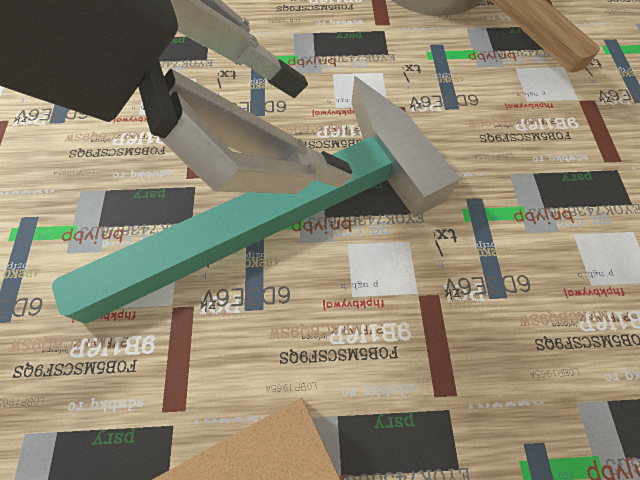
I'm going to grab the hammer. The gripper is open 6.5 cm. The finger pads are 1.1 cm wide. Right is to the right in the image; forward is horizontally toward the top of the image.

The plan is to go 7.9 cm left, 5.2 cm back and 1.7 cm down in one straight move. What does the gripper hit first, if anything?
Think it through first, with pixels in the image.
Path of the gripper's tip: (319, 128) to (190, 213)
Height above the table: 5.9 cm to 4.2 cm
Nothing is in the way.
Answer: Nothing
